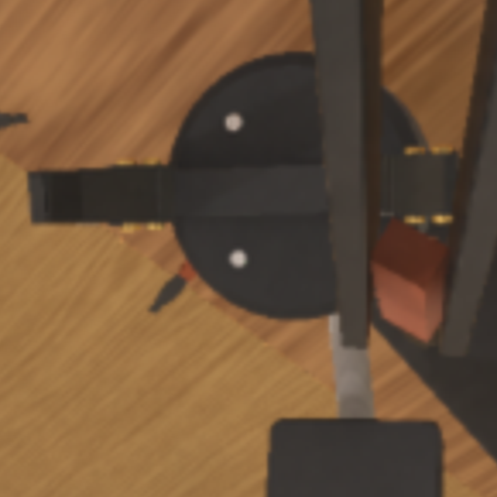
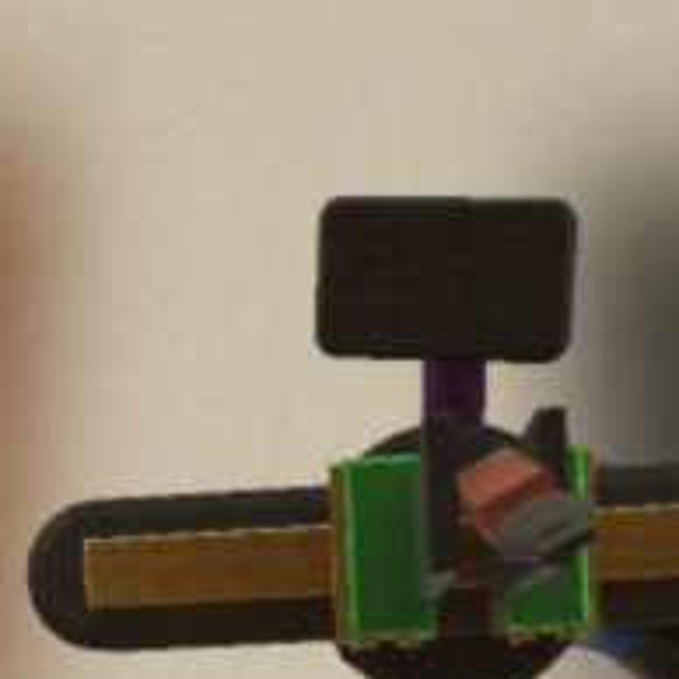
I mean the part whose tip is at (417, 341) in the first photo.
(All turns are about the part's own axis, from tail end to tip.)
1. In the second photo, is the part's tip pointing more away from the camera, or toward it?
Toward
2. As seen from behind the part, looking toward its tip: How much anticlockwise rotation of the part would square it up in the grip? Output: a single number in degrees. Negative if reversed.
26
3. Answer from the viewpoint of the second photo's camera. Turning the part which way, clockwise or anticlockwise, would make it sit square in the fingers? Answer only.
Clockwise
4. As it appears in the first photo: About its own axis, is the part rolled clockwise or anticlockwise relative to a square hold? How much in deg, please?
Clockwise, 26 degrees
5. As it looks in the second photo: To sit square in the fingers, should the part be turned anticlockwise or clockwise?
Clockwise
